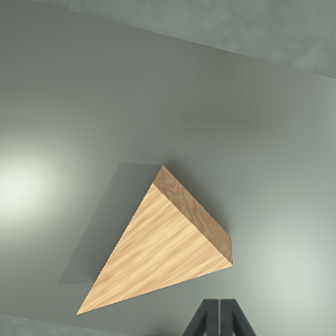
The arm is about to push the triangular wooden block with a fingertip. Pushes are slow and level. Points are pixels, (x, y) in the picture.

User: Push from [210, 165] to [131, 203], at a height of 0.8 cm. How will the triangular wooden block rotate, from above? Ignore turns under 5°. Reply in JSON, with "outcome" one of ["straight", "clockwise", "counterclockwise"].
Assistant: {"outcome": "counterclockwise"}
